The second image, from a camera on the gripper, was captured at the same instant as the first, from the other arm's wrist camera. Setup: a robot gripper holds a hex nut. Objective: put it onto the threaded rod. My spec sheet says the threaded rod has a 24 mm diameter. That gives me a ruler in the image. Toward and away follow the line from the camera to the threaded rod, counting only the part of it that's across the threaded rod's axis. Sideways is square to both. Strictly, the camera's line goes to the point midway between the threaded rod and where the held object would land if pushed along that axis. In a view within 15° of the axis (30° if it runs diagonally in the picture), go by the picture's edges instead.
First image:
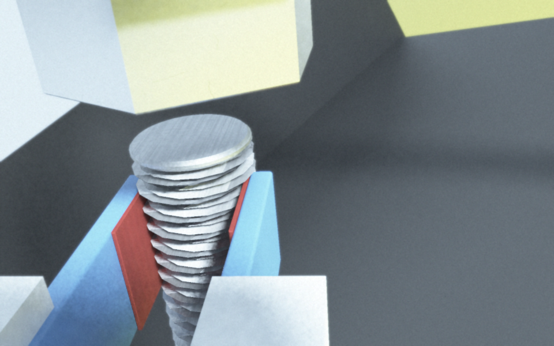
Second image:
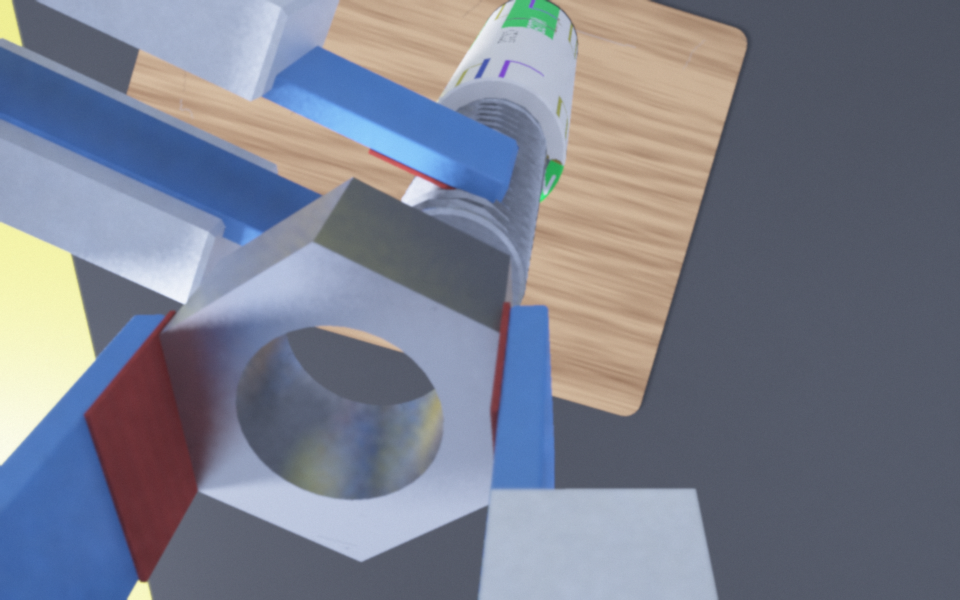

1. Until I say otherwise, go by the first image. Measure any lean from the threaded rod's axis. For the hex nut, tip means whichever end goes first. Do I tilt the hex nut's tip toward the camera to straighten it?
No.

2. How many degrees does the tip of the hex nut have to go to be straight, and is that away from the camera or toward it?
2°, away from the camera

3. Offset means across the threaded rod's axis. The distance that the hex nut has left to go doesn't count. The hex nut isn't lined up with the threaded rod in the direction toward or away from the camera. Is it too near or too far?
Too near

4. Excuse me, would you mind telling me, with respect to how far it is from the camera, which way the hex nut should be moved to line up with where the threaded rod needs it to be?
Farther from the camera

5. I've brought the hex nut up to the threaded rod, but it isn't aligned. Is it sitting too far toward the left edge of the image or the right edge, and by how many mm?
The right edge, 1.7 mm

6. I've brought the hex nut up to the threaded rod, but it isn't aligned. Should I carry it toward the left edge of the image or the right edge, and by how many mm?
The left edge, 1.7 mm

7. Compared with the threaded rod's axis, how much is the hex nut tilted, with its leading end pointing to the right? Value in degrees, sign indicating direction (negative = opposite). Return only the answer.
0

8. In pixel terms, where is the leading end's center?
(189, 69)

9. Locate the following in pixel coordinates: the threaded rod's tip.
(190, 135)

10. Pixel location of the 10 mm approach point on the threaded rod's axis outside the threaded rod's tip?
(181, 84)

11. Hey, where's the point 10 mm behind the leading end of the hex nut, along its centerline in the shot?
(178, 4)

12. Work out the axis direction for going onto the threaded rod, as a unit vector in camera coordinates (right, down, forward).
[0.08, 0.88, 0.47]

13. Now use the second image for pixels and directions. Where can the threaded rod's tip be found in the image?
(447, 281)

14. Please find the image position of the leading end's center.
(372, 330)

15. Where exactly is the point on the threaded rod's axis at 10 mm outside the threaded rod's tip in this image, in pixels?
(436, 313)

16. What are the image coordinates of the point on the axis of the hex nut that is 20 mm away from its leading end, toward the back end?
(340, 415)

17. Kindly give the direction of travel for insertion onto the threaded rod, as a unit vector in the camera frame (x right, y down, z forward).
[0.12, -0.46, 0.88]

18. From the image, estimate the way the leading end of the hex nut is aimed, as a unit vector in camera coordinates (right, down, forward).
[0.08, -0.46, 0.88]

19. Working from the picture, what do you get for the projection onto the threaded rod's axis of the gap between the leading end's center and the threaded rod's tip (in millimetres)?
14.8 mm

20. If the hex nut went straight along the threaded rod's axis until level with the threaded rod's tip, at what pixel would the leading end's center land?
(395, 283)

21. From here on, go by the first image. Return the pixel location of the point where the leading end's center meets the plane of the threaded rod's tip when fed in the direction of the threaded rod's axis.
(202, 151)
